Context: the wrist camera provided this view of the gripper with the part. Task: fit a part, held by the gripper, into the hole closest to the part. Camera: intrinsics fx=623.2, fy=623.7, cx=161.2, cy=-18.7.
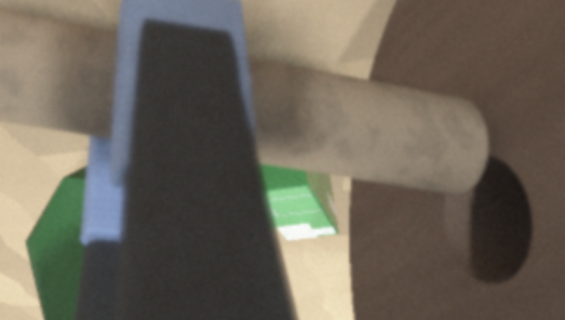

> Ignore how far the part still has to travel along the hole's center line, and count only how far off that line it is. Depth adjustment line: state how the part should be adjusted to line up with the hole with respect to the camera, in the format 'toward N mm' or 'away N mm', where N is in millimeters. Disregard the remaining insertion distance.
toward 5.7 mm
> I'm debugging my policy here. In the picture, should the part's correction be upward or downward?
Downward
